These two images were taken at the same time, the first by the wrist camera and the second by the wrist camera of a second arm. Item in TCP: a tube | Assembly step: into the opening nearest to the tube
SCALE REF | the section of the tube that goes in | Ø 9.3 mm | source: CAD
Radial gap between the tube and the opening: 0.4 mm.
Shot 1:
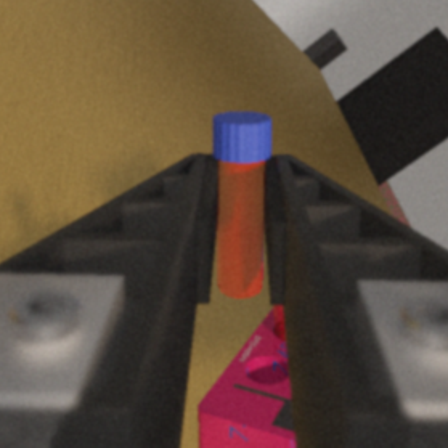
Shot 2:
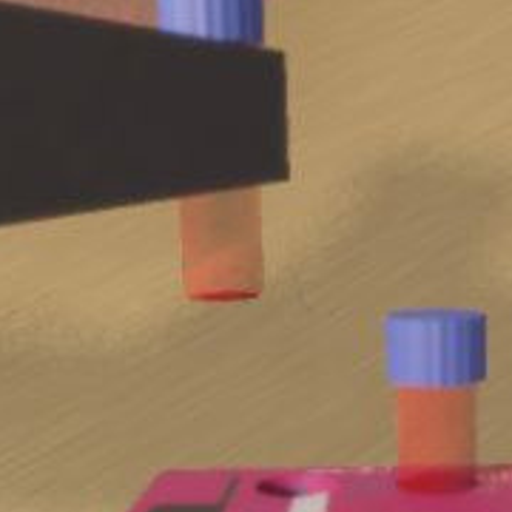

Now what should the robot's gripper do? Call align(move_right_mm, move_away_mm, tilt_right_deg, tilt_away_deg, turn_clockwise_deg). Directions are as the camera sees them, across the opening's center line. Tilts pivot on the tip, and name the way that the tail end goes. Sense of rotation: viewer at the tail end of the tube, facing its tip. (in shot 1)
align(5.6, 6.3, -2, 0, 0)
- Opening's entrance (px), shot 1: (267, 369)
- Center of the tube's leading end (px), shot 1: (240, 288)
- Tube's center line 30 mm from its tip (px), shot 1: (241, 146)
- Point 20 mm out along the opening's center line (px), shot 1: (266, 284)
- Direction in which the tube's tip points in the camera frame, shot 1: [-0.01, 0.99, 0.15]
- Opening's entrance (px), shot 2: (296, 485)
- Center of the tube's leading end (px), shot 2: (224, 296)
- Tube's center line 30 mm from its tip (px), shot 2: (212, 29)
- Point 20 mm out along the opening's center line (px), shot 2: (291, 318)
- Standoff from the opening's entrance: 22.4 mm
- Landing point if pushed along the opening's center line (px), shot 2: (232, 480)
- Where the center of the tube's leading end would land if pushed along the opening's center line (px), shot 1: (242, 388)
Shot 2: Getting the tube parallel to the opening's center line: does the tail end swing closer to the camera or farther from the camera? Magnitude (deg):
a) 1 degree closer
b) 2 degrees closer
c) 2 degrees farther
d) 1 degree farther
c
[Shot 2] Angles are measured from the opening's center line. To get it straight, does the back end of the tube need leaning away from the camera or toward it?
Away from the camera
